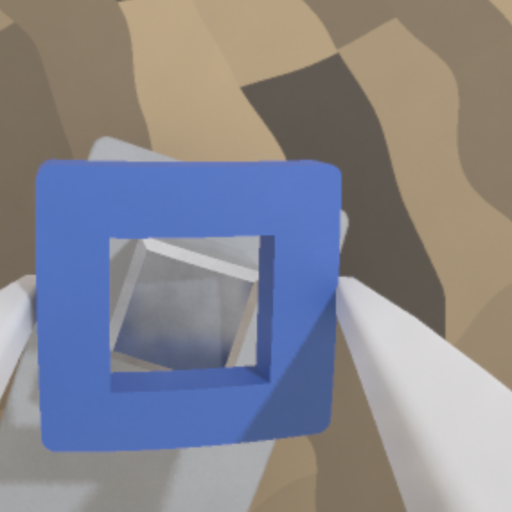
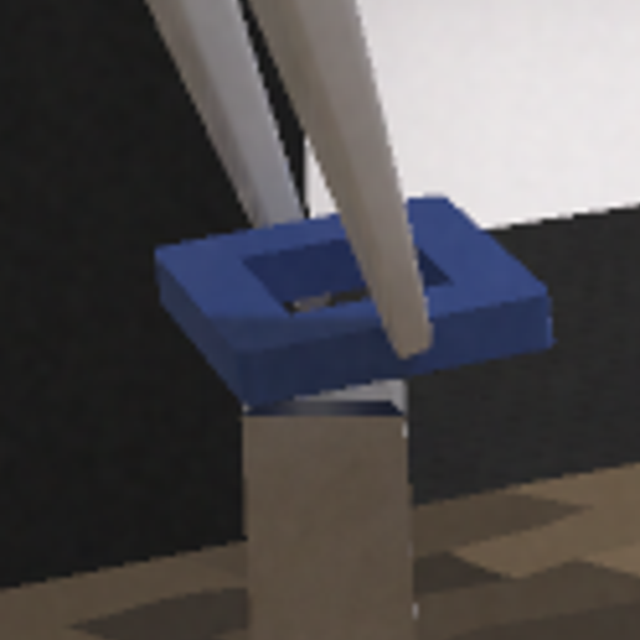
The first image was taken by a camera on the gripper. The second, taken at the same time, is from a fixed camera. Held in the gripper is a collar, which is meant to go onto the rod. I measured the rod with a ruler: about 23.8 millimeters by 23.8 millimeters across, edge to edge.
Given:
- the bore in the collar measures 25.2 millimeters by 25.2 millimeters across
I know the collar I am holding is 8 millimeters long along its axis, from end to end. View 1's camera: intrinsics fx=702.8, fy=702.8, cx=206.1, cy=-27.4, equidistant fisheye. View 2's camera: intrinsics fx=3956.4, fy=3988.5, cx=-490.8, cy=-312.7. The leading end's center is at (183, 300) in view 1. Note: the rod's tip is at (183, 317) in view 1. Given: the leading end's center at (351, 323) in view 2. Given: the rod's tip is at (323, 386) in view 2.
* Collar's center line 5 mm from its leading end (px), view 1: (188, 309)
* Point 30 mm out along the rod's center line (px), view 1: (187, 358)
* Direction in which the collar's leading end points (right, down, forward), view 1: [-0.21, 0.16, 0.96]
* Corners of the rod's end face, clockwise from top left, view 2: (258, 372), (390, 372), (391, 399), (254, 400)
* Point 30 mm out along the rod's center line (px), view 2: (314, 186)
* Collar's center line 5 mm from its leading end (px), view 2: (347, 291)
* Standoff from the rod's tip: 9 mm
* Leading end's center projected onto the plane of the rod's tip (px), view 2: (353, 383)
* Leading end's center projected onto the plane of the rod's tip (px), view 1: (182, 292)

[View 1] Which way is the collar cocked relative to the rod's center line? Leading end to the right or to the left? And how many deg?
9.3° left

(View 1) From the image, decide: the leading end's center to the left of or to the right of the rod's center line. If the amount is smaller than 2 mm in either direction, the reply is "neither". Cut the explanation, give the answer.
neither

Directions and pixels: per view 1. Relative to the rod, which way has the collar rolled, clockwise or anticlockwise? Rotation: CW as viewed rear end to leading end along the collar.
Anticlockwise

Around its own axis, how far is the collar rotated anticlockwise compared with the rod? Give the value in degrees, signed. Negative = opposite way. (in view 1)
+17.8

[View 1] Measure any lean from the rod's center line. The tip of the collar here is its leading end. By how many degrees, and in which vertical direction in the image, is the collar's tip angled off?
7.2° up

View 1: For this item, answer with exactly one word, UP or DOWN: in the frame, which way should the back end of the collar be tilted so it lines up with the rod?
UP

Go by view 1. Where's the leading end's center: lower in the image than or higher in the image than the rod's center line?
Higher
